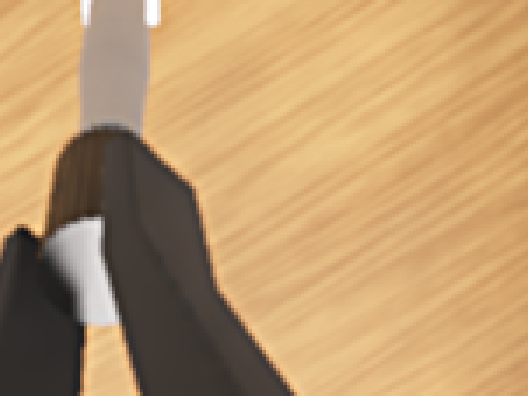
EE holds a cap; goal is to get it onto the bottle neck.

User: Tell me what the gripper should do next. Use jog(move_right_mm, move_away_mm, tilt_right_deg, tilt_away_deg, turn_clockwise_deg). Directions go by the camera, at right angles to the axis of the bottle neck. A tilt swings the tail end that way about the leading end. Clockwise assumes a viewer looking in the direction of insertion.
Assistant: jog(0.2, 0.0, 0, 0, 0)

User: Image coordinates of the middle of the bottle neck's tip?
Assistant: (109, 151)

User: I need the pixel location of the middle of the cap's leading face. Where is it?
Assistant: (107, 174)

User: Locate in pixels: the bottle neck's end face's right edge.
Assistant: (143, 154)

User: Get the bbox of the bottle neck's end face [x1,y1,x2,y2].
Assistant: [75, 121, 143, 181]

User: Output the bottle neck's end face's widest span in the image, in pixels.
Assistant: 68

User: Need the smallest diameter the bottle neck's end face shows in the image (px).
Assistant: 61

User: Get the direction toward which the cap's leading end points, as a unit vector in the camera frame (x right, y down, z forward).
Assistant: [0.01, -0.39, 0.92]

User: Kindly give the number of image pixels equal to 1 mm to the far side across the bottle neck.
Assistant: 5.3

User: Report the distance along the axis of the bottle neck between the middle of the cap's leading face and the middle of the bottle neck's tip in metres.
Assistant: 0.008 m

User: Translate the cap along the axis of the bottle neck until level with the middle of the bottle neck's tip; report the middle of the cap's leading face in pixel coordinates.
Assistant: (108, 151)

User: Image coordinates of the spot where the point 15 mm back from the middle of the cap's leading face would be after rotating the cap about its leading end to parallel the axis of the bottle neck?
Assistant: (104, 222)

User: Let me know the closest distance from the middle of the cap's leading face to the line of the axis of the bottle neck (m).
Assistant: 0.000
